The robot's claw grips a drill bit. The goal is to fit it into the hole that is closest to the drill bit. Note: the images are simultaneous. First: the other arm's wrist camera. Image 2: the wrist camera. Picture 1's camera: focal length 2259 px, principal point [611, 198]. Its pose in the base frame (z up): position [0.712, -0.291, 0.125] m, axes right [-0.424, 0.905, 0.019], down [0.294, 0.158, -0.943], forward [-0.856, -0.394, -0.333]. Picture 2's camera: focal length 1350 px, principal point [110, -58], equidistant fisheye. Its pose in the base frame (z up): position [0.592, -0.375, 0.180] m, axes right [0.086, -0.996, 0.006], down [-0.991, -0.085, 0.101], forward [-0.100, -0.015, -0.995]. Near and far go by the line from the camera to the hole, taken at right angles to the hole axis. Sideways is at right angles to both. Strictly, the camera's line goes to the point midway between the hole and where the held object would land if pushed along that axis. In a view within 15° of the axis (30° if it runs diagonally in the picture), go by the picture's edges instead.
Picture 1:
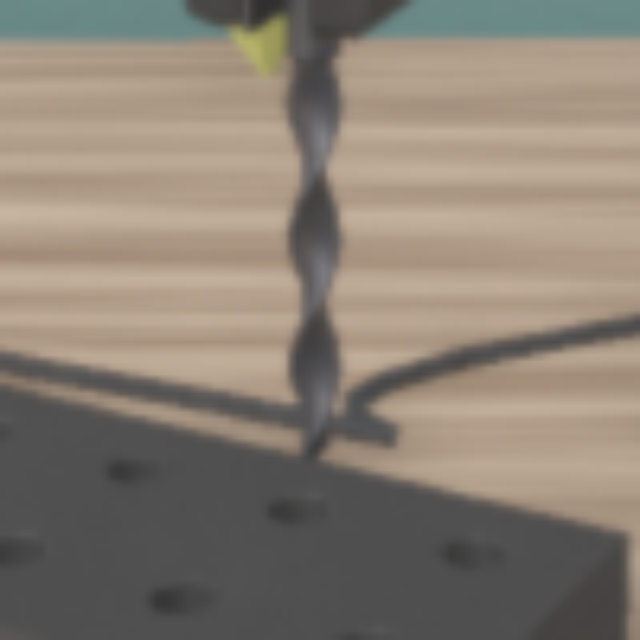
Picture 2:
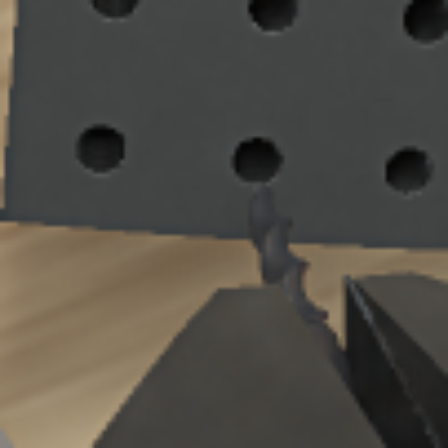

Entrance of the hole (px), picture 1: [299, 508]
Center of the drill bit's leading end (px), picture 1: [314, 450]
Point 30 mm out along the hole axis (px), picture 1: [290, 207]
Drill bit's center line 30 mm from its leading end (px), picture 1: [313, 146]
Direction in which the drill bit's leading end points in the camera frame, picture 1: [-0.04, 0.95, 0.30]
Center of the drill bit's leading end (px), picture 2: [263, 205]
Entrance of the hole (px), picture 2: [257, 162]
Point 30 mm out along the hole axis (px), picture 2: [291, 242]
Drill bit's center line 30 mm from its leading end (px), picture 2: [298, 307]
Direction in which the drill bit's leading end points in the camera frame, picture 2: [0.00, -0.14, 0.99]
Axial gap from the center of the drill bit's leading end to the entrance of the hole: 4.2 mm
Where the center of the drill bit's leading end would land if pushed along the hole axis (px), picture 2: [259, 194]
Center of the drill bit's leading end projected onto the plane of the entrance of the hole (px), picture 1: [315, 489]

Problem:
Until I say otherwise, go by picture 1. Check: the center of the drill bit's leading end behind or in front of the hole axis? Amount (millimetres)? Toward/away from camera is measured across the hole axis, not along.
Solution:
Behind, 3.8 mm

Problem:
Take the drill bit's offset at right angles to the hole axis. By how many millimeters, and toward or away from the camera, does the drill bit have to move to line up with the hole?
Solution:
3.8 mm toward the camera.

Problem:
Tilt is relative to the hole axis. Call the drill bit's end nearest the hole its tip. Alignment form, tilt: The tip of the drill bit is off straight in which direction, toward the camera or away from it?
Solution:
The tip is off straight by 2° toward the camera.

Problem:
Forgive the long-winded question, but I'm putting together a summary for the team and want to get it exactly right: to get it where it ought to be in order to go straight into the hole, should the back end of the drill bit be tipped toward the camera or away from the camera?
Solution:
Toward

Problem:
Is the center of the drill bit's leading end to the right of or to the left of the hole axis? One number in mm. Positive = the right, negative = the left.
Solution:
1.6

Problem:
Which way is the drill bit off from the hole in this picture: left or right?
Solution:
right

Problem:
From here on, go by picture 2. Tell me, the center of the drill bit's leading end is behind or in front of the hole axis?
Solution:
Behind
